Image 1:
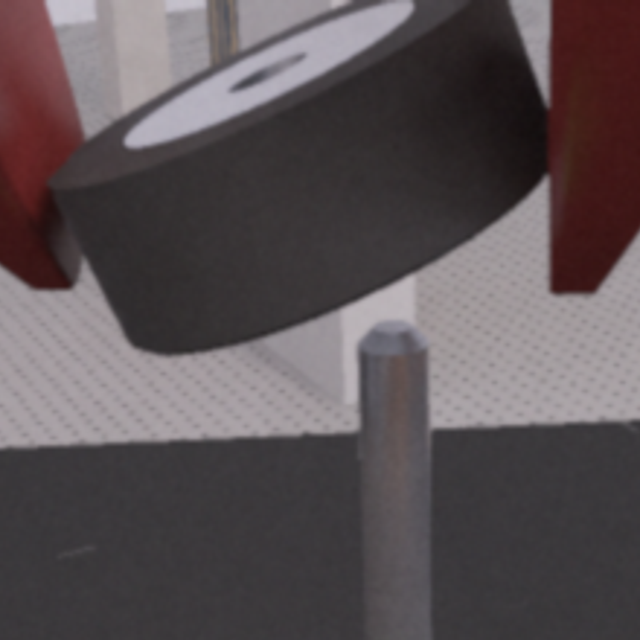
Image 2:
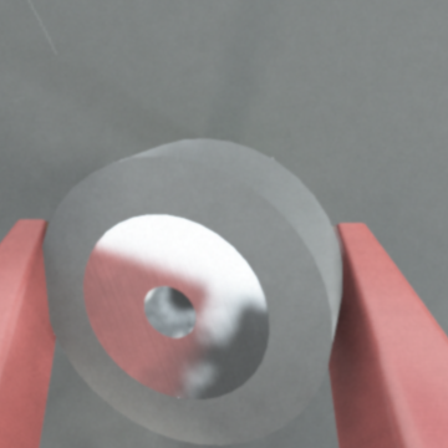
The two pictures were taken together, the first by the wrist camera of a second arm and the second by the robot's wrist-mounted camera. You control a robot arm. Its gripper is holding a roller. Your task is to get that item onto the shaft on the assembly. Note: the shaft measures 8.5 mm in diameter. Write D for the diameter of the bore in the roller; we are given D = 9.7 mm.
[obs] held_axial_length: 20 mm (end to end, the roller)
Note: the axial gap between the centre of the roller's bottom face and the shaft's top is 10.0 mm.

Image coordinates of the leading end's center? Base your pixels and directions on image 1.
(339, 241)

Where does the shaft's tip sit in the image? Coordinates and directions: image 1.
(392, 326)

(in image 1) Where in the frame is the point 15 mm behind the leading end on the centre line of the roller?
(285, 116)

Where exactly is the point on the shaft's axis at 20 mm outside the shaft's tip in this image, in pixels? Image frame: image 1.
(389, 151)

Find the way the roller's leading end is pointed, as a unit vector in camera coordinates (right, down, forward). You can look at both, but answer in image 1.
[0.40, 0.80, 0.45]

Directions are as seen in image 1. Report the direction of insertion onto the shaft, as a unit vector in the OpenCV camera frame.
[0.04, 0.85, 0.52]

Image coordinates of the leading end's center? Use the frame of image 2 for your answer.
(209, 267)

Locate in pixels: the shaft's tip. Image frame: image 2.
(233, 249)

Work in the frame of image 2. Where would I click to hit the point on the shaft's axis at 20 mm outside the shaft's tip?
(242, 287)

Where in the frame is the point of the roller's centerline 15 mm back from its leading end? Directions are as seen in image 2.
(180, 299)

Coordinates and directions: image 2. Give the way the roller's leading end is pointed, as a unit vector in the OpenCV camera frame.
[0.36, -0.29, 0.88]

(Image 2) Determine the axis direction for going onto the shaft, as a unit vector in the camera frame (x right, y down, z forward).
[0.00, -0.29, 0.96]

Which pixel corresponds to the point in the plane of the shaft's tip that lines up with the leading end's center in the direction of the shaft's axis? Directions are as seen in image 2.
(207, 249)

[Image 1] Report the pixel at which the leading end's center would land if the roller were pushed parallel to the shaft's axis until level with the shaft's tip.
(342, 326)

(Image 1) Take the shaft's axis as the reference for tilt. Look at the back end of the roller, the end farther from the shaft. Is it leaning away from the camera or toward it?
Away

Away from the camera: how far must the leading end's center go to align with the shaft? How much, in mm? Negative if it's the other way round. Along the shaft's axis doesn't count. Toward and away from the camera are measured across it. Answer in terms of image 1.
-0.5

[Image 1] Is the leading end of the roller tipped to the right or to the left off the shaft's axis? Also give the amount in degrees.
Right, 22 degrees

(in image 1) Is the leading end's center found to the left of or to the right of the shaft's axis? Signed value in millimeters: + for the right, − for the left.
-5.8

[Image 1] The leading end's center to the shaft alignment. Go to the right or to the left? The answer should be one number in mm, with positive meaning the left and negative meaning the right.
-5.8

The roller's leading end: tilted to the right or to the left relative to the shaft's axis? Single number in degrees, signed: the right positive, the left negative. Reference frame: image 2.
21

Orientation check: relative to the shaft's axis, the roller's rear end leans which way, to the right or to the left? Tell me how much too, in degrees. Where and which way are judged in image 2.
Left, 21 degrees
